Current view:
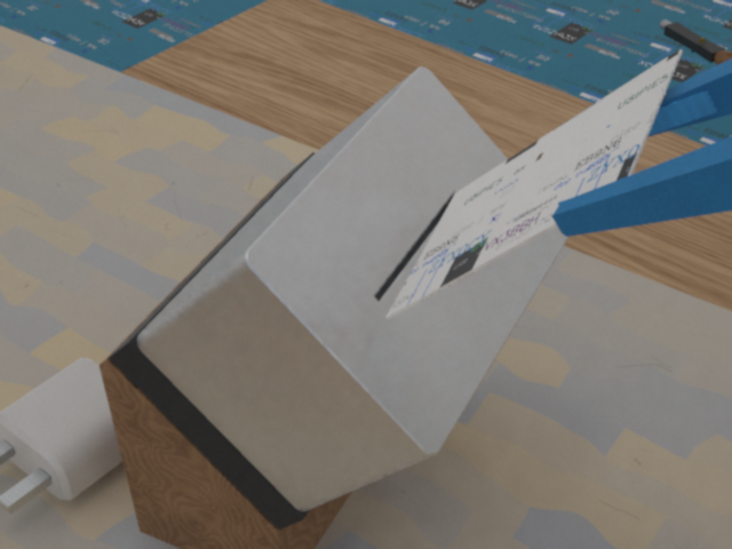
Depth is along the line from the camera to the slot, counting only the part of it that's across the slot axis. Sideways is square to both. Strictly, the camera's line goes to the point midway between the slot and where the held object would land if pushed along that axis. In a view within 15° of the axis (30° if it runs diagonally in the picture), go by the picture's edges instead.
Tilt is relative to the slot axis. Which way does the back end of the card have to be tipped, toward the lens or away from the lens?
Away from the lens
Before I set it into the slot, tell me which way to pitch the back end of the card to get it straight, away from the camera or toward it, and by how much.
Away from the camera by 2°
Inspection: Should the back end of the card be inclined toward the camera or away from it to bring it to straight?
The back end should be inclined 2° away from the camera.
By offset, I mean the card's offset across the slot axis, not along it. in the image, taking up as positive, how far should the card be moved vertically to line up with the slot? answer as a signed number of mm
+3 mm
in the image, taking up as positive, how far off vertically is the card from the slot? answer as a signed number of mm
-3 mm
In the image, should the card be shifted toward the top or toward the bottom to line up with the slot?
Toward the top
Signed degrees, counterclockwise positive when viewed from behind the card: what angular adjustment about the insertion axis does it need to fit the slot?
-7
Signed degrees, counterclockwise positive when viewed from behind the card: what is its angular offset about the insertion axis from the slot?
+7
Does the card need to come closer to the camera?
No.
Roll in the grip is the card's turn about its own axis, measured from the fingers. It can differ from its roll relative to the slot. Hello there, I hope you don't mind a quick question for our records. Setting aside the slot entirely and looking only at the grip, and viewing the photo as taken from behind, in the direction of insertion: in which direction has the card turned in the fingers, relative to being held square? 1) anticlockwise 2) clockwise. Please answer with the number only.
1
